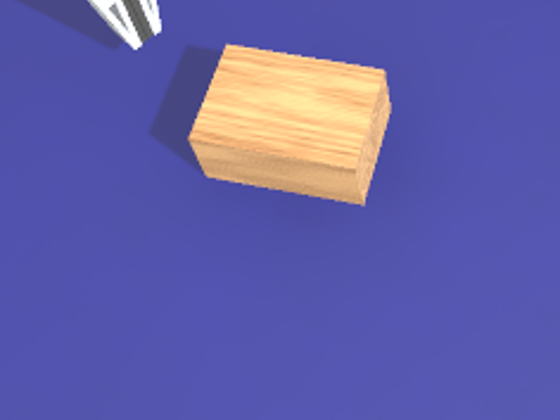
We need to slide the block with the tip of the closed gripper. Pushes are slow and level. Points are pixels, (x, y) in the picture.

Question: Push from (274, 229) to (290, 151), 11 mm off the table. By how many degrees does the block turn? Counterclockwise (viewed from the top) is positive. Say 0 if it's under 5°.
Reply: 0
